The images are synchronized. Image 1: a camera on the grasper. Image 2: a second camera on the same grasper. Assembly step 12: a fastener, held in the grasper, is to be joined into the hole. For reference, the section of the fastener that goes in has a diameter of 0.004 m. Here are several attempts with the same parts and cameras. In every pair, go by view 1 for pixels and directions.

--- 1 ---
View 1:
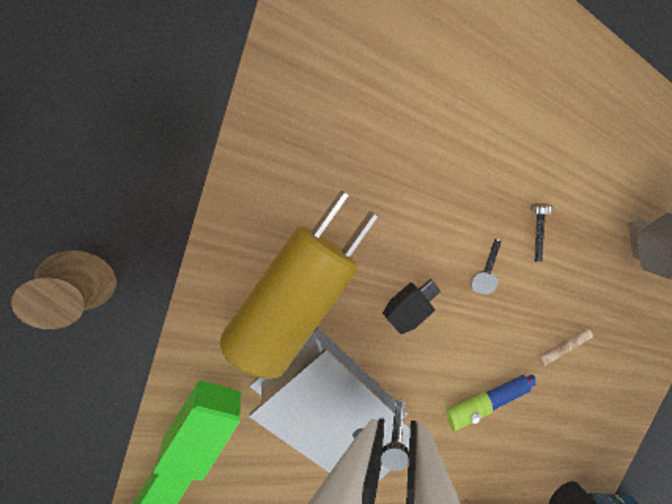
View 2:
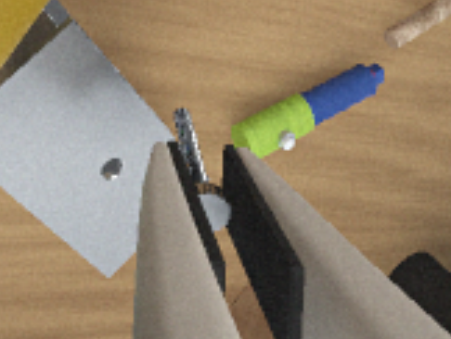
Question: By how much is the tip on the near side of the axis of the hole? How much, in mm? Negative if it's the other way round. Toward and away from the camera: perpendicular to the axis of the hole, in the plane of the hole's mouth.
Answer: +4.6

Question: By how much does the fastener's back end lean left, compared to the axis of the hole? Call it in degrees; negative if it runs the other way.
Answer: +23

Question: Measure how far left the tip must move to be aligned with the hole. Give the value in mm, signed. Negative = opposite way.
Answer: +19.2

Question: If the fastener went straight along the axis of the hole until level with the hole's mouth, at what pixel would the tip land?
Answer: [399, 401]

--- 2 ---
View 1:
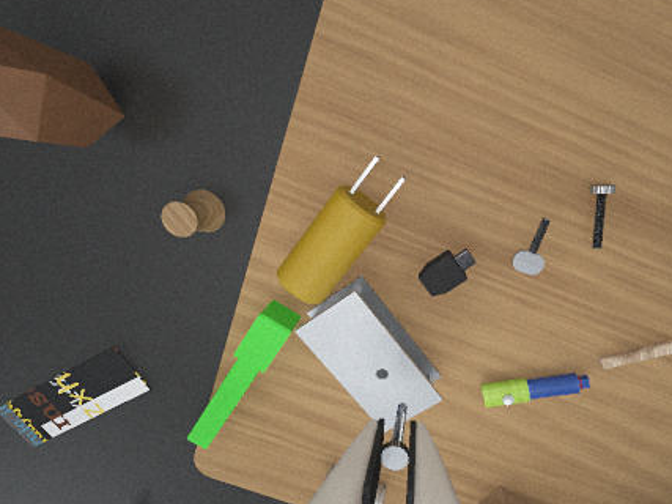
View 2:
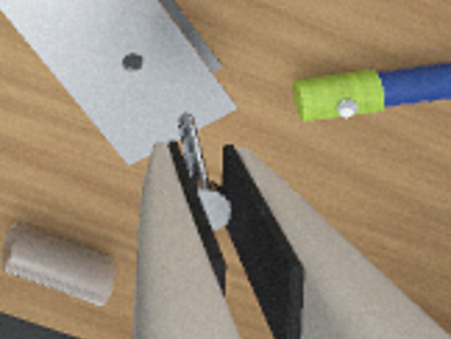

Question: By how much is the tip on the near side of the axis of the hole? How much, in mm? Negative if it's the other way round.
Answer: -0.3

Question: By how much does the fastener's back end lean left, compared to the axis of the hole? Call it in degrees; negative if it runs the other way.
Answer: +3

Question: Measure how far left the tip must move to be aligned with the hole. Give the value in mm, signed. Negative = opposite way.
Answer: +10.5

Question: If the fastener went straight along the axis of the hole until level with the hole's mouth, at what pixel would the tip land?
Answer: [405, 377]

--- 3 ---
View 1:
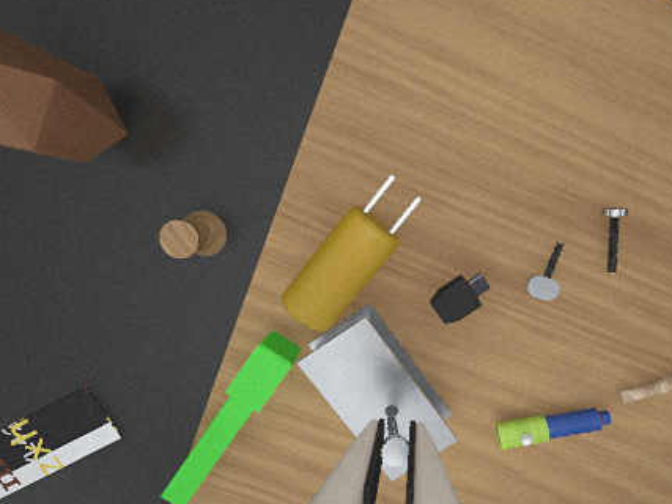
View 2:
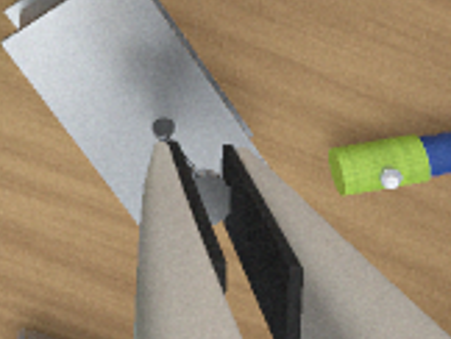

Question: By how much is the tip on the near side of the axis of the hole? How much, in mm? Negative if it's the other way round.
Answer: -2.0

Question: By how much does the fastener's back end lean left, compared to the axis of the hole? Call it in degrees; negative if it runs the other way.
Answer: -4

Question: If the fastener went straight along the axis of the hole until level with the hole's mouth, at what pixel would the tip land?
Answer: [391, 416]

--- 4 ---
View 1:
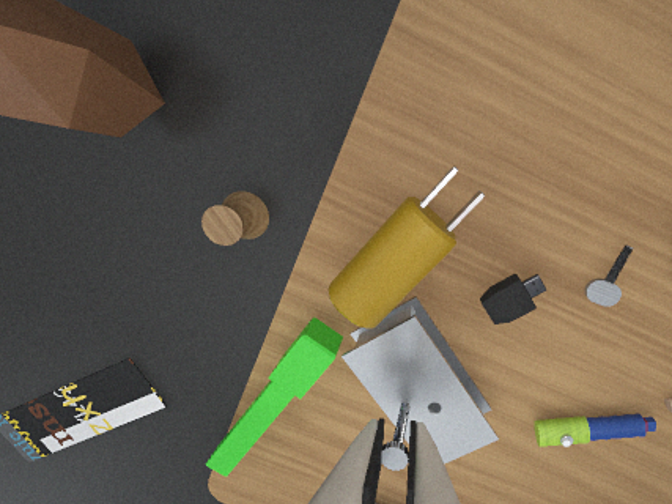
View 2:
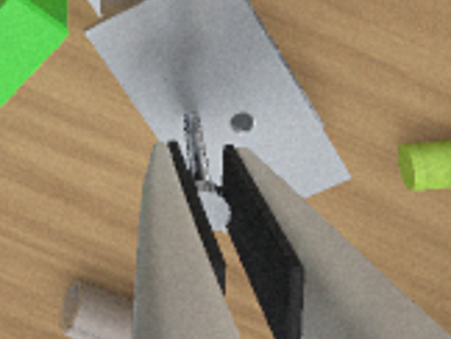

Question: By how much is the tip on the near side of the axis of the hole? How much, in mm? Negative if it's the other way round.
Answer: +1.4

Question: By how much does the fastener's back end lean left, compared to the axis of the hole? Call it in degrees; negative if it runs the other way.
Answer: +5

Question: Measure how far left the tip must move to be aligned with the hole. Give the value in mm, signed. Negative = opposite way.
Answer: -11.8

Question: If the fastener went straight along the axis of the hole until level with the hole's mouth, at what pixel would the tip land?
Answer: [405, 404]

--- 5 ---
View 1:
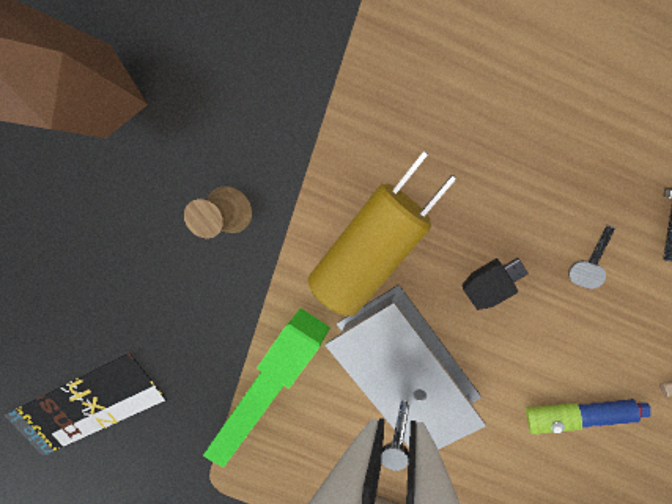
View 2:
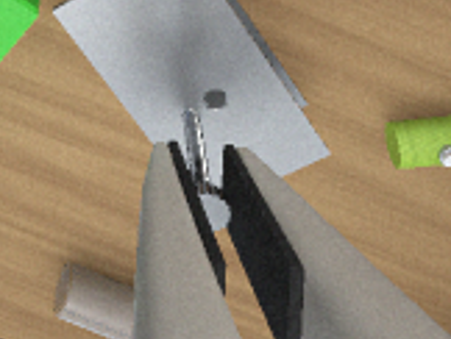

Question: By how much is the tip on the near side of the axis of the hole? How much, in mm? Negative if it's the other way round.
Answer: -3.0

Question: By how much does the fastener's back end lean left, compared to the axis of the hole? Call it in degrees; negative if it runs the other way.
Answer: +3

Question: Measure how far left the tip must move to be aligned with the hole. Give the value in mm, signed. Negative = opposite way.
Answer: -5.5

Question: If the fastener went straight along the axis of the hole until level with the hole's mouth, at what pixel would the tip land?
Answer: [405, 400]
